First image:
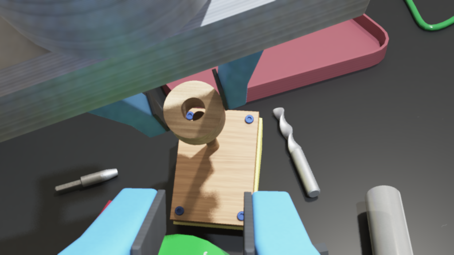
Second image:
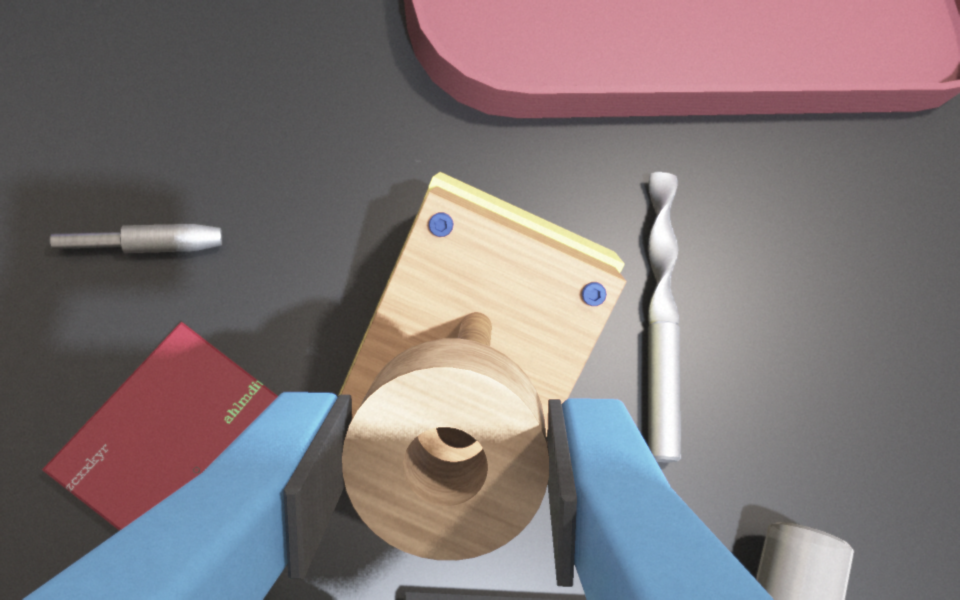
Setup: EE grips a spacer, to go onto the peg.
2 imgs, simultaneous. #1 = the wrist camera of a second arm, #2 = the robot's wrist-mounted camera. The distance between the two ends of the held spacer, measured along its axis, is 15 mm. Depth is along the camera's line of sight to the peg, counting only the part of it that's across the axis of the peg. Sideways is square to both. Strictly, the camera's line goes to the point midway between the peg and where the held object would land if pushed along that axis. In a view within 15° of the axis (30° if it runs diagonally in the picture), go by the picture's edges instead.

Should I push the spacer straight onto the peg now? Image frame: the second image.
Yes. It's lined up and straight, so slide it straight on.
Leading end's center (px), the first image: [197, 117]
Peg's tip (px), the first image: [199, 117]
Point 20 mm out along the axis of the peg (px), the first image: [193, 105]
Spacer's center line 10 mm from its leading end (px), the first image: [194, 112]
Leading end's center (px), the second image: [453, 426]
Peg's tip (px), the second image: [459, 426]
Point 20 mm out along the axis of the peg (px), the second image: [449, 484]
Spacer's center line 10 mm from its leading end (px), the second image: [448, 452]
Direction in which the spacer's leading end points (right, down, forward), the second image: [0.03, -0.21, 0.98]
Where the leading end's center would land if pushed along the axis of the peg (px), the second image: [453, 425]
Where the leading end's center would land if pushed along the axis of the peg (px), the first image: [197, 118]
